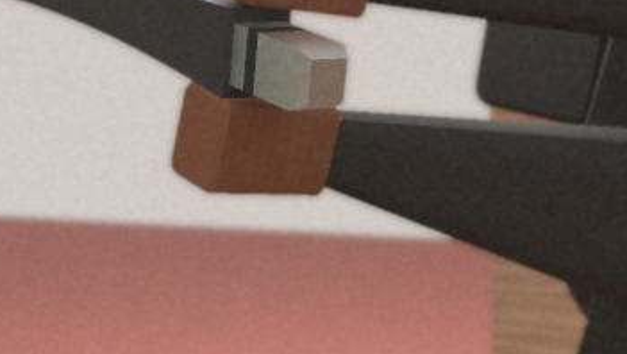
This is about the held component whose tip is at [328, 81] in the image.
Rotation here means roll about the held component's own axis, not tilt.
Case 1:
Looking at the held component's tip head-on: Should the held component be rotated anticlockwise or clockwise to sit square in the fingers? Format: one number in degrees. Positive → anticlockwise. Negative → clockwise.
-7
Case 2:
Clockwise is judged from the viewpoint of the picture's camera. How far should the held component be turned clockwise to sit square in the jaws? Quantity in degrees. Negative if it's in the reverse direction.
7
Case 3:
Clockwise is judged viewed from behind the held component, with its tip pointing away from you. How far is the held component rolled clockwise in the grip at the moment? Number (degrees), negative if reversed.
7
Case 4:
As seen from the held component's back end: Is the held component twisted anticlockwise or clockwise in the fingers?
clockwise
